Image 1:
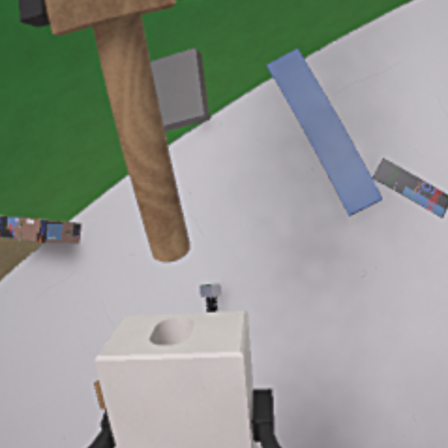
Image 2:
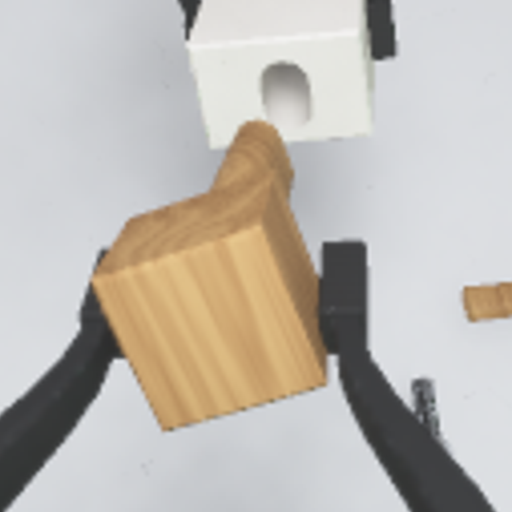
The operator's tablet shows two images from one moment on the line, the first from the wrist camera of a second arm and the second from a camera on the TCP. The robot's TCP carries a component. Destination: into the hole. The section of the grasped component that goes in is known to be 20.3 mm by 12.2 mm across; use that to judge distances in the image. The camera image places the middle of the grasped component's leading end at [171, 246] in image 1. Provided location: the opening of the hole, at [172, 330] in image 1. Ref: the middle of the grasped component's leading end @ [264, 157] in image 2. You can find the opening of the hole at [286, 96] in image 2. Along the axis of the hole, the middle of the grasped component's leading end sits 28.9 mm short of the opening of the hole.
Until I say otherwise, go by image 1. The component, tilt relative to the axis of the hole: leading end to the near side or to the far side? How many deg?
17 deg to the far side

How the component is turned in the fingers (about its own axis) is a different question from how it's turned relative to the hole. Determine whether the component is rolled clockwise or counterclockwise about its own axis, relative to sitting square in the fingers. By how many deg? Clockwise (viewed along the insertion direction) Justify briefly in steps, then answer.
Across its leading end, its midline runs from [155, 250] to [186, 242]
Square in the fingers, that would run from [156, 247] to [186, 244]
So it's rolled about 16° counterclockwise
Answer: 16 deg counterclockwise

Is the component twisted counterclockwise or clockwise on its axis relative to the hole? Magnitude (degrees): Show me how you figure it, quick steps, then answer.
Across its leading end, its midline runs from [155, 250] to [186, 242]
Matched to the hole, that would run from [155, 248] to [186, 244]
So it's rolled about 13° counterclockwise
Answer: 13 deg counterclockwise

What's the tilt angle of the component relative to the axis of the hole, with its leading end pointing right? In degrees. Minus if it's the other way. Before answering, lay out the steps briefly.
Leading end at [171, 246]
50 mm back along its center line: [132, 91]
If it were straight, that would be at [156, 84]
The difference has a component of 23.0 px left
At about 3.55 px/mm, that's 23.0 / 3.55 = 6.5 mm
Its back end leans asin(6.5 / 50) = 7° that way, so its leading end points right
Answer: 7
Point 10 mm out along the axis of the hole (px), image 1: [168, 303]
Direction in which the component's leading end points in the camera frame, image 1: [0.11, 0.76, 0.64]
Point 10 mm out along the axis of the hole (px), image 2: [283, 115]
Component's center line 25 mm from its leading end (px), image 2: [254, 187]
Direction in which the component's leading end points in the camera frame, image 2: [-0.04, -0.17, 0.98]
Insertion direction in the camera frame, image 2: [-0.02, -0.47, 0.88]
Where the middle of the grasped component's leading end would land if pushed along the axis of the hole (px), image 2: [274, 97]
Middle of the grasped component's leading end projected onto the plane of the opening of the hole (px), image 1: [181, 330]

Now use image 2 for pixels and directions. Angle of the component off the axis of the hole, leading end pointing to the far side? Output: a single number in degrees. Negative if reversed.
18

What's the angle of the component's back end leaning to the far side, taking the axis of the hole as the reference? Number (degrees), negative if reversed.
-18
